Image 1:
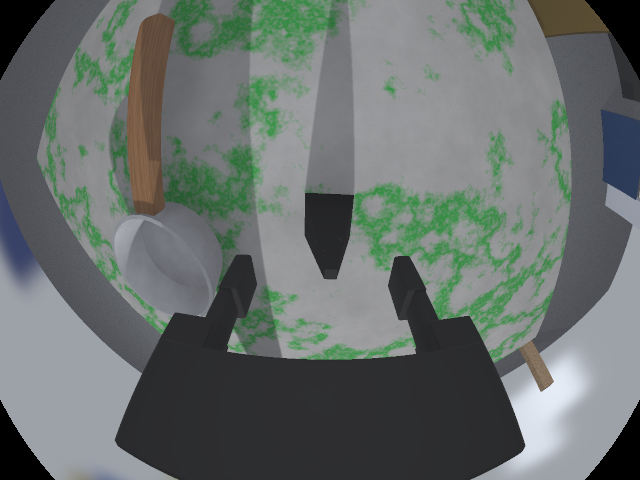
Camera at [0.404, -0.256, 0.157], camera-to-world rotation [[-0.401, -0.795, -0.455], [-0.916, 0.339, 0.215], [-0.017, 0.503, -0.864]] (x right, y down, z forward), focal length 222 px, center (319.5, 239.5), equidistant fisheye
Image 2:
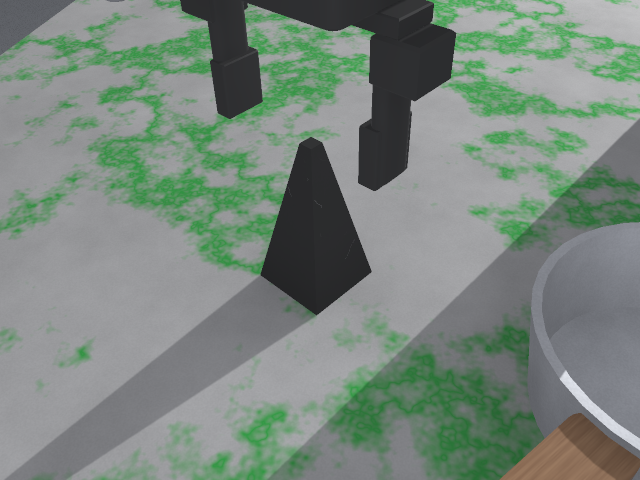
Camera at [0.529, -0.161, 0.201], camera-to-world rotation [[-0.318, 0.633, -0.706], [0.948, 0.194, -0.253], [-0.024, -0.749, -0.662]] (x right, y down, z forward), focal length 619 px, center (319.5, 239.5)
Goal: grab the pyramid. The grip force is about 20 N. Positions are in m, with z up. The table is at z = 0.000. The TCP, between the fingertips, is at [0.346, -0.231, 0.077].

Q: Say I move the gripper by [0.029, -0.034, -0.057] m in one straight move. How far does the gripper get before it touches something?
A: All the way

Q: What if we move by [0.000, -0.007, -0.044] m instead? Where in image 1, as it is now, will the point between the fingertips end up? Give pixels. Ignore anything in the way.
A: [333, 224]

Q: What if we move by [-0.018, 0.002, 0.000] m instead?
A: [333, 299]
